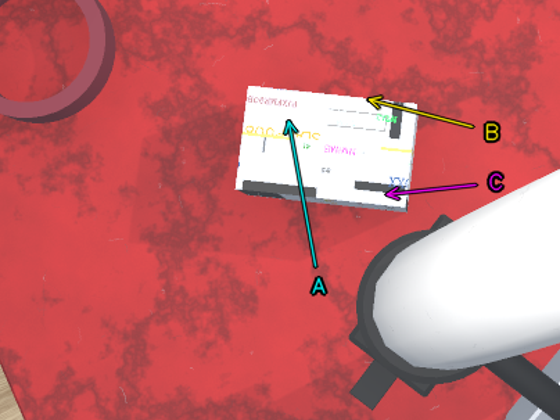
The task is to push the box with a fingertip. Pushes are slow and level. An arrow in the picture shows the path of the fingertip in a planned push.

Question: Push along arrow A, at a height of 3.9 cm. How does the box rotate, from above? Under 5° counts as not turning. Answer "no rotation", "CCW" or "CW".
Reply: CW
